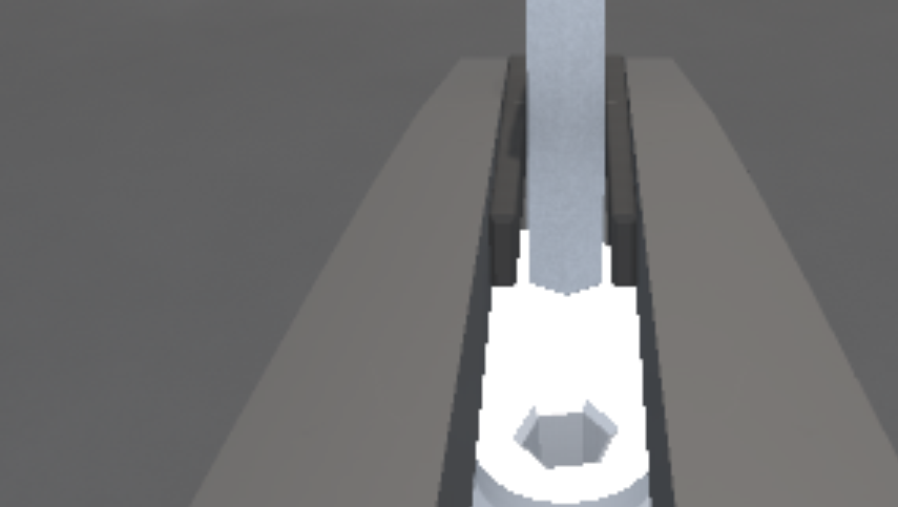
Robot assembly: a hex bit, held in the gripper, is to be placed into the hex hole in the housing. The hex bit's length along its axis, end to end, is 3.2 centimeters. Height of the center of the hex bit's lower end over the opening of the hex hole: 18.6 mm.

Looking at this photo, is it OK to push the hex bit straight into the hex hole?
No. Twist the hex bit 21° clockwise, as seen from its rear end. Then guide it straight in.
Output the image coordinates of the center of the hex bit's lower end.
(566, 275)
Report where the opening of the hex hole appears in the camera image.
(566, 432)
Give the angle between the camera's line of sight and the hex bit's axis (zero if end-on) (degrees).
57
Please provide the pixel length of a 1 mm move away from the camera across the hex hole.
6.6
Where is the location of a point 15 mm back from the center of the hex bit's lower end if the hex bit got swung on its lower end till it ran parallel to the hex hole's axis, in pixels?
(566, 140)
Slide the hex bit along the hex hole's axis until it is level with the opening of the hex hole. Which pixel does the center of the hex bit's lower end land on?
(566, 432)
